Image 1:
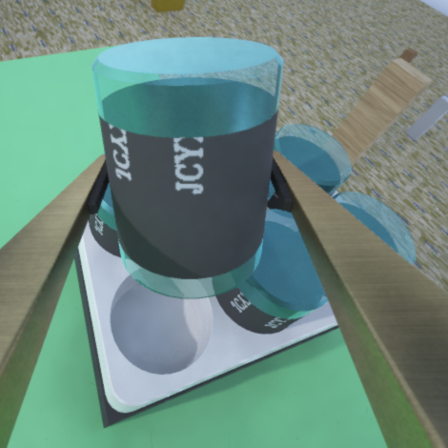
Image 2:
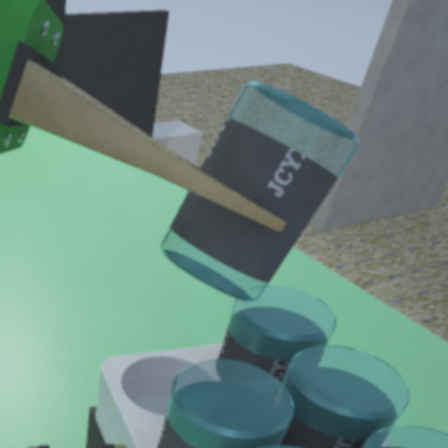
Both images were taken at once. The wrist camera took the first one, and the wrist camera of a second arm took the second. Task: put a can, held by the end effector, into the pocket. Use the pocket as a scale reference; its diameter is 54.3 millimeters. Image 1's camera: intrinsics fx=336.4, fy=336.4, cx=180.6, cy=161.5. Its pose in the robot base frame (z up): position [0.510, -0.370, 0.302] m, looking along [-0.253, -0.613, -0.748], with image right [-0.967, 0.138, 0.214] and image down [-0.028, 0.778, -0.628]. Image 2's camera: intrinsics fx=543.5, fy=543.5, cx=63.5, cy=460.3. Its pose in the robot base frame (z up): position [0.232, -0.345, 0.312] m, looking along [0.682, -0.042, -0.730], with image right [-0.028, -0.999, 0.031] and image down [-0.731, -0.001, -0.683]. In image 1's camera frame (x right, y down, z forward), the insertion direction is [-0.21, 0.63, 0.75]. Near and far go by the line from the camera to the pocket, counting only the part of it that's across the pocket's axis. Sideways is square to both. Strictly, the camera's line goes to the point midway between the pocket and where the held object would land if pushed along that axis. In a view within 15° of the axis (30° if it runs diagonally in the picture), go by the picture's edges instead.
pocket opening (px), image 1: x=162, y=313
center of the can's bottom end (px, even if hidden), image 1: x=190, y=244
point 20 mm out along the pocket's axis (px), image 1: x=170, y=301
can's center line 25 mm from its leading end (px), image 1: x=189, y=190
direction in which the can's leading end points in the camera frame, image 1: [0.03, 0.87, 0.49]
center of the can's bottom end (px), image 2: x=207, y=274
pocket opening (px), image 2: x=168, y=384
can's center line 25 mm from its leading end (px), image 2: x=237, y=223
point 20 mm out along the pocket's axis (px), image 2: x=175, y=355
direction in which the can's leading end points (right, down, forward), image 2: [-0.41, 0.75, 0.53]
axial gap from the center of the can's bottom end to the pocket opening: 66.8 mm
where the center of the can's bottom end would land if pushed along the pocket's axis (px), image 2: x=180, y=384
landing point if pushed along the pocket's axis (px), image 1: x=161, y=300
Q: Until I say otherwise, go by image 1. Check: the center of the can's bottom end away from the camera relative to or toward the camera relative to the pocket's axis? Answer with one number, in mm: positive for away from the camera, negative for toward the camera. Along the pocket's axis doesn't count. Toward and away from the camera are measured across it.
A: 5.5
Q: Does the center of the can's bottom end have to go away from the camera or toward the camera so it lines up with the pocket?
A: toward
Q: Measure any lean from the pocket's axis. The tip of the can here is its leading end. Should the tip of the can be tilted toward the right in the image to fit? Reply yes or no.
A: no
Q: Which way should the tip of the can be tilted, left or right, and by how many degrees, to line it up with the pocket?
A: Left, 22 degrees
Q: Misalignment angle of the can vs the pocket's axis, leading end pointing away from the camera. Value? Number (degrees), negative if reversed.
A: -13
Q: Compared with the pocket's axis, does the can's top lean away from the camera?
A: yes
